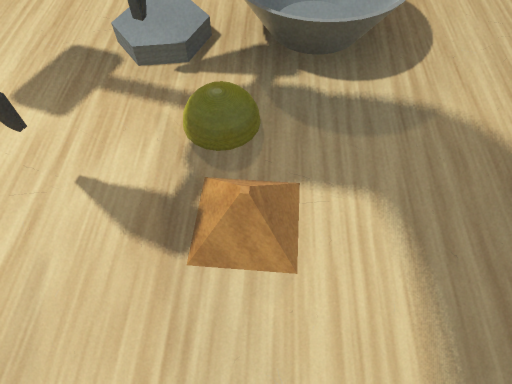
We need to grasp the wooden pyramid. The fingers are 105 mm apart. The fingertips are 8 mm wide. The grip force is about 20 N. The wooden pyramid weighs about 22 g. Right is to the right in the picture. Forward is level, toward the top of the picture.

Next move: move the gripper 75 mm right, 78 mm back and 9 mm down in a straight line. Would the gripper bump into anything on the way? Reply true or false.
false
